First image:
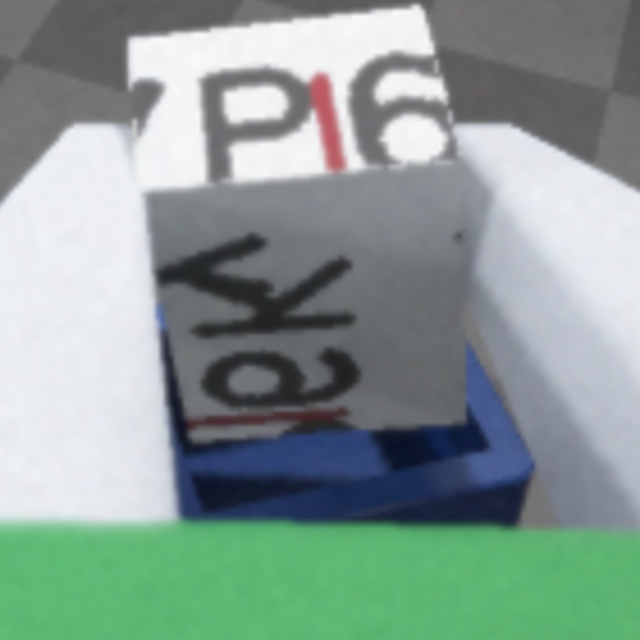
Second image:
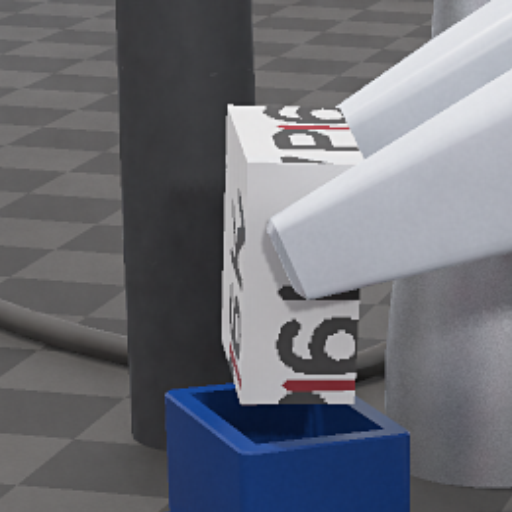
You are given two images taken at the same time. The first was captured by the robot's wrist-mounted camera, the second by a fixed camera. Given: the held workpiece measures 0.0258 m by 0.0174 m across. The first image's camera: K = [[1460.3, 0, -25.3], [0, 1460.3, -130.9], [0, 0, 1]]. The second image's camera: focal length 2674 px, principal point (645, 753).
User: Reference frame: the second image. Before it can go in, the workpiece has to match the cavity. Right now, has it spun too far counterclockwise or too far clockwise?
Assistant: clockwise

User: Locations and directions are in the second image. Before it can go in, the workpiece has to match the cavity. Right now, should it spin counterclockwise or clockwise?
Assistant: counterclockwise

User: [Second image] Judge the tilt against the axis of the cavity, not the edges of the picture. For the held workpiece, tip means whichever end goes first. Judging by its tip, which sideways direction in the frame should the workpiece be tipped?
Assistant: Right

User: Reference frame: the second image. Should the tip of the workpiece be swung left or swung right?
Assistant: It should be swung right.

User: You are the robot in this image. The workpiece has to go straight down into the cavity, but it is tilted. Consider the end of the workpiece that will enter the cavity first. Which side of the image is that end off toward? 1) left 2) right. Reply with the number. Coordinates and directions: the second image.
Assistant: 1

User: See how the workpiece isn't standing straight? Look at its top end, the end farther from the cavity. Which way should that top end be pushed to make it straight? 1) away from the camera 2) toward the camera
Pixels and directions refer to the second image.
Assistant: 1

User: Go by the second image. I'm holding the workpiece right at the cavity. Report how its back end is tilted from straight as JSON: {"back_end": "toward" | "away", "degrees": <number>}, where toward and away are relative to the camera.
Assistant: {"back_end": "toward", "degrees": 8}
